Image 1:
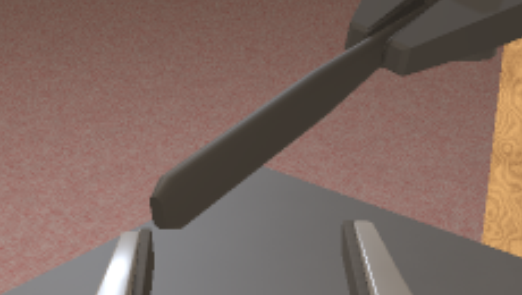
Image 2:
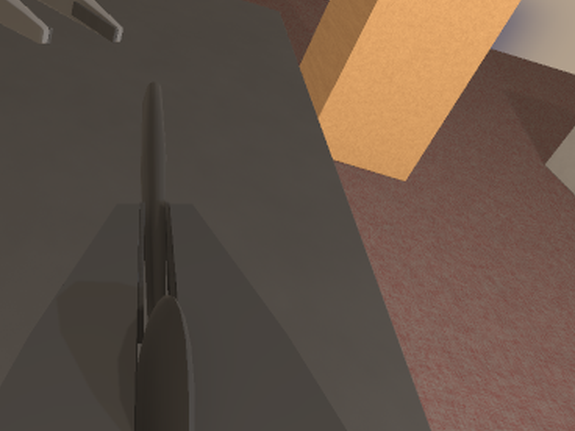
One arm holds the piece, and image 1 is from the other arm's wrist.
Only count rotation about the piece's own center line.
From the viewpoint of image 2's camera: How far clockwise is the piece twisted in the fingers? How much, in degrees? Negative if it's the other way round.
16

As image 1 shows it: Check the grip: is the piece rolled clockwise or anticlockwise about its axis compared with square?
anticlockwise
